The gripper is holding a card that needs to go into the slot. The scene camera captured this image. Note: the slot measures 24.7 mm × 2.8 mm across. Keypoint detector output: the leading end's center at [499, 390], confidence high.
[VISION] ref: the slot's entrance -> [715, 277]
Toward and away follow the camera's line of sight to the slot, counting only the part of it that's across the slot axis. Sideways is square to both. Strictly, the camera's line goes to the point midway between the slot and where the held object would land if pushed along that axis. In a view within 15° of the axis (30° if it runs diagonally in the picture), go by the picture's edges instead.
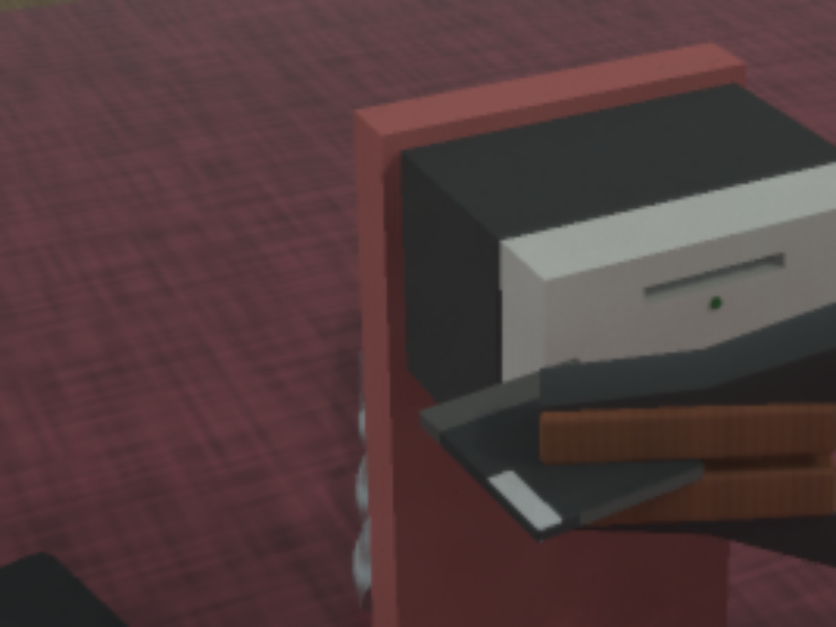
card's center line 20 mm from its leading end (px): [574, 458]
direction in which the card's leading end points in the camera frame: [-0.58, -0.31, 0.76]
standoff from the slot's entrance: 13.7 mm
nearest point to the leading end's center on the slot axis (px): [764, 316]
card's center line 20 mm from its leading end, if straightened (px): [567, 460]
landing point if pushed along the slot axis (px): [456, 346]
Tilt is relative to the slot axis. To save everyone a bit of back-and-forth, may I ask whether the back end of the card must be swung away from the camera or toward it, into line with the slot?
Toward
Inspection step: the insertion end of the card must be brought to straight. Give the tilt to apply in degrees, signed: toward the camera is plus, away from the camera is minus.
-2°
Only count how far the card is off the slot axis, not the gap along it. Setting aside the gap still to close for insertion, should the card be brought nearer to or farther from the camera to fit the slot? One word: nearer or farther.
farther
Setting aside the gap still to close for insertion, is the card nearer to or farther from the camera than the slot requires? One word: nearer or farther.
nearer
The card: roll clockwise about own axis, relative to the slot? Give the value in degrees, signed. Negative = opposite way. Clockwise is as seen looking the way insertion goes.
-2
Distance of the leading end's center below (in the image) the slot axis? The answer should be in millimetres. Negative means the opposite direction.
32.1
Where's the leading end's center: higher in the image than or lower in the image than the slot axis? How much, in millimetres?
lower, 32.1 mm
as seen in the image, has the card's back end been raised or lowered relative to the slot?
it's been raised.
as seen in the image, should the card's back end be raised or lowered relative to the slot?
it should be lowered.
